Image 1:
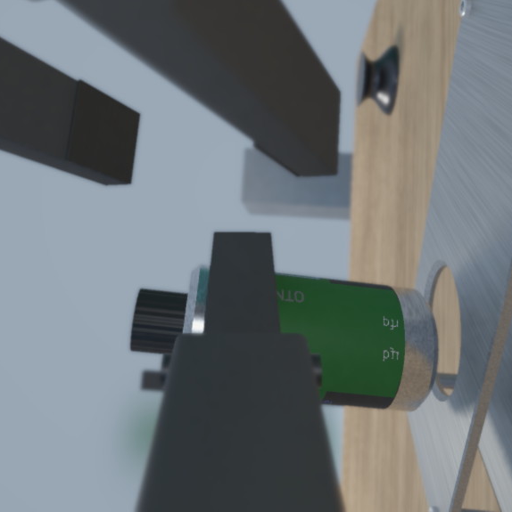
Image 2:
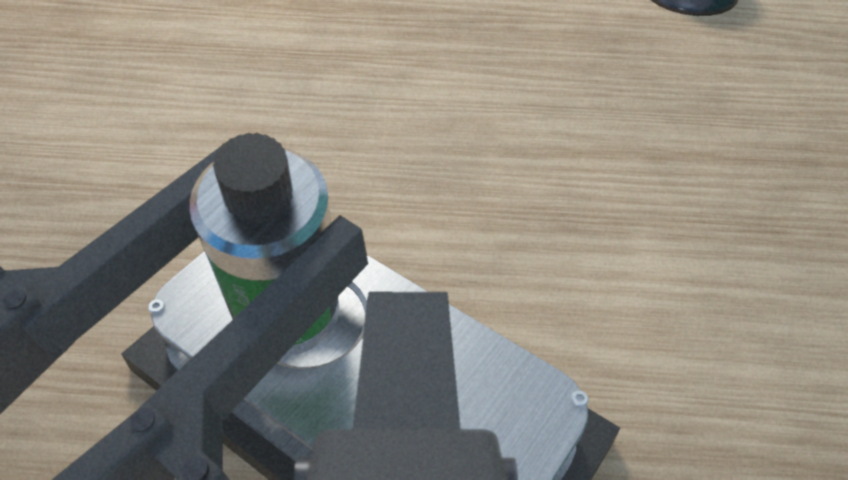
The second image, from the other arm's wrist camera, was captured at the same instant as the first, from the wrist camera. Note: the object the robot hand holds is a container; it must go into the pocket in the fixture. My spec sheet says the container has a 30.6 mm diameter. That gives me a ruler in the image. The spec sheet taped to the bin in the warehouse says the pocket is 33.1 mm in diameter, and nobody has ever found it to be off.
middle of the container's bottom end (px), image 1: (415, 348)
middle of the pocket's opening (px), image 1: (438, 328)
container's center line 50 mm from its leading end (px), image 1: (222, 328)
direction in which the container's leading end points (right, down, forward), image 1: [0.99, 0.13, 0.09]
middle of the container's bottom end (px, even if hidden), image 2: (287, 309)
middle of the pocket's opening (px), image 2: (309, 316)
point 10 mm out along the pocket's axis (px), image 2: (305, 296)
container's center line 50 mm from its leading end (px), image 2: (264, 217)
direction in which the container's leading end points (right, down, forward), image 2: [-0.05, 0.51, 0.86]
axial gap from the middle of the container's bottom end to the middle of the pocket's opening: 6.5 mm
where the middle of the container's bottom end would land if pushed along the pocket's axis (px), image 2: (289, 322)
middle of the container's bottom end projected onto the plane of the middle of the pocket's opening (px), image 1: (441, 350)

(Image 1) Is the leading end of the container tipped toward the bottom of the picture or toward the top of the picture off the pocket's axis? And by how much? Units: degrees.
down, 2°

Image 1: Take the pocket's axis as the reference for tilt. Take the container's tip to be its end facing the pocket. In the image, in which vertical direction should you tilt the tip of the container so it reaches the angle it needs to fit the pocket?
Up

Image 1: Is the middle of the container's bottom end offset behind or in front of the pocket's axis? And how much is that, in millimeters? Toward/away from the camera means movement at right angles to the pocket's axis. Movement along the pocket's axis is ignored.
in front, 2.1 mm

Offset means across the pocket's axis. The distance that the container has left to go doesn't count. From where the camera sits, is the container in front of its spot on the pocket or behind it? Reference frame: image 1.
in front

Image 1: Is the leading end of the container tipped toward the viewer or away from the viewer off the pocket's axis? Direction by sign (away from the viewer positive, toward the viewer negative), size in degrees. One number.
+10

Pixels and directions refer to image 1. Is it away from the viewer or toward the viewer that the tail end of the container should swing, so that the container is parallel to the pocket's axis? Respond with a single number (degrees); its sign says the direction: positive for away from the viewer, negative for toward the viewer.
+10

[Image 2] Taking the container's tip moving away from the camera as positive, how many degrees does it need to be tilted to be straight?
-10°

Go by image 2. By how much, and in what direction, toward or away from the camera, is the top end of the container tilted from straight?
10° toward the camera
